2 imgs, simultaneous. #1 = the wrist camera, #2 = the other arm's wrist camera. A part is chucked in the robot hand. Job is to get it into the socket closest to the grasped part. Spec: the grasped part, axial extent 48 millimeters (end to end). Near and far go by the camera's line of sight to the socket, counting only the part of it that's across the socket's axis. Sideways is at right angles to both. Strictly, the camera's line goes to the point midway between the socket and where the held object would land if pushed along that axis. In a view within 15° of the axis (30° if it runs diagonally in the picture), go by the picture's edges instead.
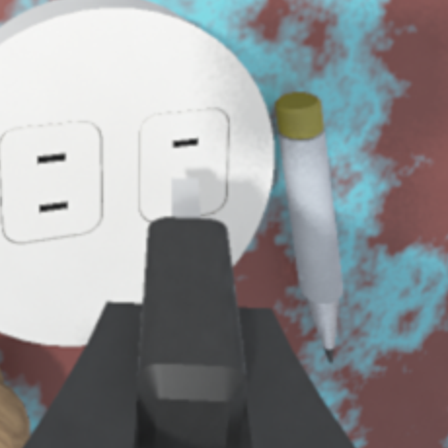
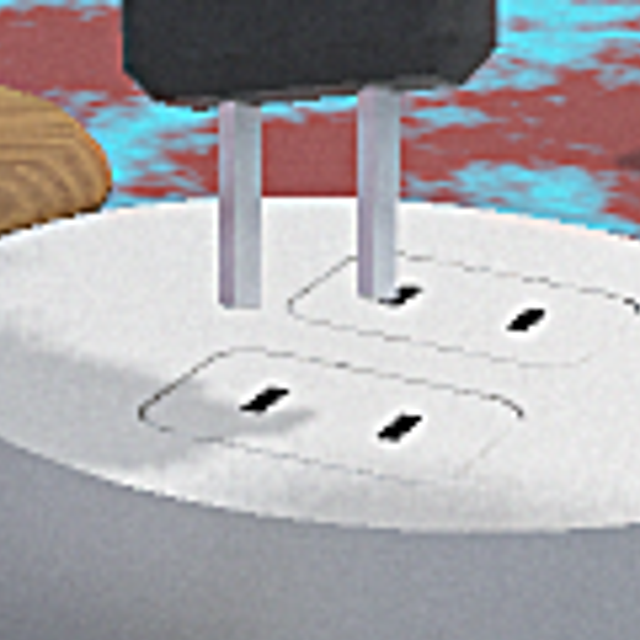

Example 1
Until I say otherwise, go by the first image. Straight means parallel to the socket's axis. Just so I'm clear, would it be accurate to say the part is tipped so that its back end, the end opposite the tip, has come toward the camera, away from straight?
No

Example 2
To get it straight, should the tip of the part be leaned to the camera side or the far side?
Lean it 4° to the far side.

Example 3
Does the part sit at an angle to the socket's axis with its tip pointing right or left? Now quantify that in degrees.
right, 20 deg

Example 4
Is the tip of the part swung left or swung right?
It's swung right.

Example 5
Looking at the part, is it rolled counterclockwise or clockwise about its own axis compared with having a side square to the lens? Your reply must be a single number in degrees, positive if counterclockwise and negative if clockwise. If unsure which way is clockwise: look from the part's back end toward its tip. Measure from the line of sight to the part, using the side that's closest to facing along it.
-3

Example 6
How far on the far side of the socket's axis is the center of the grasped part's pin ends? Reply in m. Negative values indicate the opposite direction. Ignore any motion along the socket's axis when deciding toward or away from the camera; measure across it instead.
+0.0025

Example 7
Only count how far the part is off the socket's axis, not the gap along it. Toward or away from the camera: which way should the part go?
Toward the camera

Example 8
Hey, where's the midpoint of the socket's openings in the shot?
[185, 165]

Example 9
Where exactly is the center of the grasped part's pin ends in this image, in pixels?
[183, 199]

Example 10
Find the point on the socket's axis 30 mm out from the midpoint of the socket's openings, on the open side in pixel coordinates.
[231, 242]

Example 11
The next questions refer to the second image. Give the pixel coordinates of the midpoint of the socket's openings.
[331, 413]

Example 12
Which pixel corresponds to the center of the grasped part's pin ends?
[308, 304]

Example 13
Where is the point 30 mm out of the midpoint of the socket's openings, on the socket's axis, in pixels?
[373, 42]

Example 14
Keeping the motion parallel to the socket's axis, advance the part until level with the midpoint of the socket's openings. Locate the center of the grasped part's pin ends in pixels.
[298, 394]

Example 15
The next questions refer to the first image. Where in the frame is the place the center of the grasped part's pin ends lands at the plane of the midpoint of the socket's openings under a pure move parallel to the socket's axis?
[174, 182]

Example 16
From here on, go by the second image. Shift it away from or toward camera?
Toward

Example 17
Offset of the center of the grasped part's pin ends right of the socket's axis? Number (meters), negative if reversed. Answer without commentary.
-0.0031
